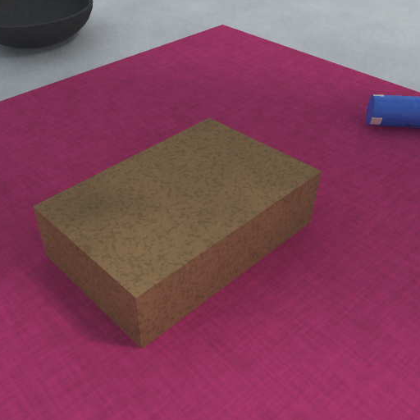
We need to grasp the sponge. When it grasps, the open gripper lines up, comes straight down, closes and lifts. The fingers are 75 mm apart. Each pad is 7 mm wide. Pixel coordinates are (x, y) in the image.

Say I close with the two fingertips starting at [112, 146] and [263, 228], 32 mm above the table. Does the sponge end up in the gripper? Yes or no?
No
